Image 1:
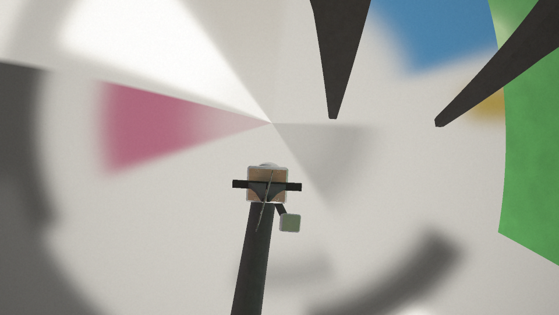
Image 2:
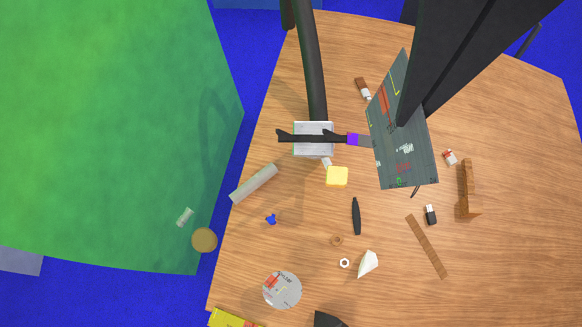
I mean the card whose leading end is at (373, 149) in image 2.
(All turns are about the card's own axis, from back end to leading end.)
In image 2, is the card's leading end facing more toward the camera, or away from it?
Away

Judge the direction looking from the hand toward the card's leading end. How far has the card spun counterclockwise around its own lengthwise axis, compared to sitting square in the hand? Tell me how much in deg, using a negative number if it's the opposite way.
12
